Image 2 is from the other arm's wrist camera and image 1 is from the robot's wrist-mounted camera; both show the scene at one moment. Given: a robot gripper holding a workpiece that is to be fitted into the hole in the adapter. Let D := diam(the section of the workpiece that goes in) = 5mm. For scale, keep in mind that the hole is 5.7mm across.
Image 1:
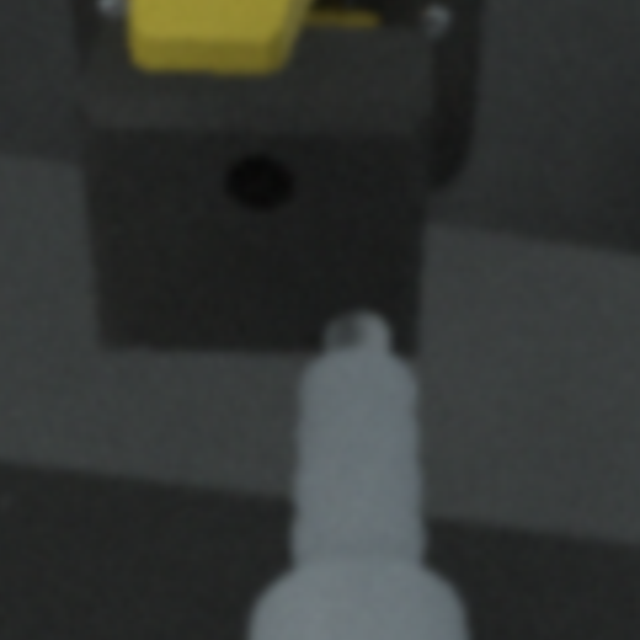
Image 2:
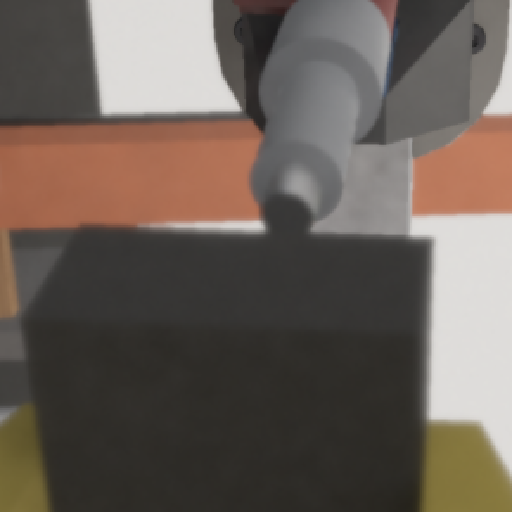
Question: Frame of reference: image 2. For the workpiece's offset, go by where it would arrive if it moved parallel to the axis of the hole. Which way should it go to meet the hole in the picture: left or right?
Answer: Right
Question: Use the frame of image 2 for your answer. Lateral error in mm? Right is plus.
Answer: -7.7 mm
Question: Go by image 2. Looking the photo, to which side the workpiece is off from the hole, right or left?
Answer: Left
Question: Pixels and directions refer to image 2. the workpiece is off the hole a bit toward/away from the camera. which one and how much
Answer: toward, 7.1 mm
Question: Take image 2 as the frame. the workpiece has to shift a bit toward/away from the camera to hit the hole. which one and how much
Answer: away, 7.1 mm
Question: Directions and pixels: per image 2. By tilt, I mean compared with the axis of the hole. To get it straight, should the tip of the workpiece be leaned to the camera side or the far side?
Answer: Lean it 2° to the camera side.
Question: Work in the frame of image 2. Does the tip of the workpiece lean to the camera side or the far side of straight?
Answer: It leans to the far side, by 2°.
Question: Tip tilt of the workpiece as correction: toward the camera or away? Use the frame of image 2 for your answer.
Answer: As correction, the tip should be tilted 2° toward the camera.
